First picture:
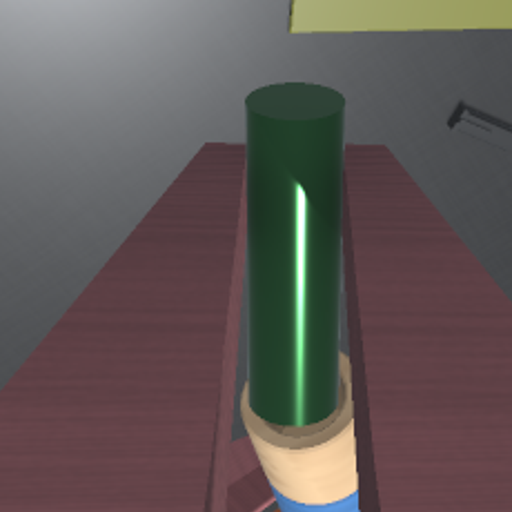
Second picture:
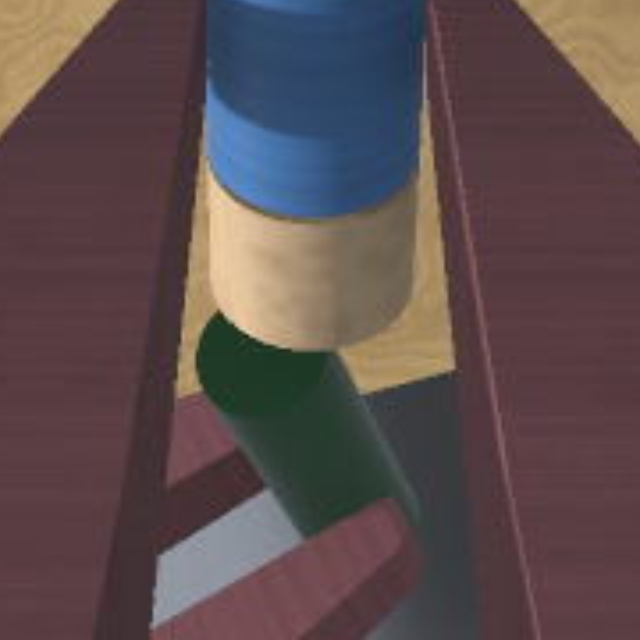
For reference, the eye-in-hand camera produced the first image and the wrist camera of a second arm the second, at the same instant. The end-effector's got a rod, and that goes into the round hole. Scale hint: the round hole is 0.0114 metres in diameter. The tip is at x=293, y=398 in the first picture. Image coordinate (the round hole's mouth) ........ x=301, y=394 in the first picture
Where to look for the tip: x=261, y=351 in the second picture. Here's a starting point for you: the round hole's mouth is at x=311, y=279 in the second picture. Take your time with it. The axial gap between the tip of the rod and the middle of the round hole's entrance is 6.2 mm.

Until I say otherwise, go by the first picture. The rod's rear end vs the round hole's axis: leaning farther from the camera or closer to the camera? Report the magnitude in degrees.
17.7° farther
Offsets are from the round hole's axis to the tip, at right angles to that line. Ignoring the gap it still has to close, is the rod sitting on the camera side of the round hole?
Yes
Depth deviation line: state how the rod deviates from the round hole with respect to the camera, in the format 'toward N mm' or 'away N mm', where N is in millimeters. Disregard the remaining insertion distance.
toward 4.3 mm
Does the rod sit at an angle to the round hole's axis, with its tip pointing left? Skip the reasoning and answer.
yes
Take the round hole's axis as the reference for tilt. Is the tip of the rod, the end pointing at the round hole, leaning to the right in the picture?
No
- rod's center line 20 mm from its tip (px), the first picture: x=294, y=255
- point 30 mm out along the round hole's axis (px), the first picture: x=249, y=247
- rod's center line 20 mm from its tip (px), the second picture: x=317, y=445
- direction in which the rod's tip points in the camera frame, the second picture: [-0.23, -0.63, -0.74]
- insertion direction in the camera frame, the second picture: [0.01, -0.87, -0.50]
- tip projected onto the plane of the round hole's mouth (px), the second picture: x=261, y=295
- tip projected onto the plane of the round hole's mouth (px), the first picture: x=302, y=425
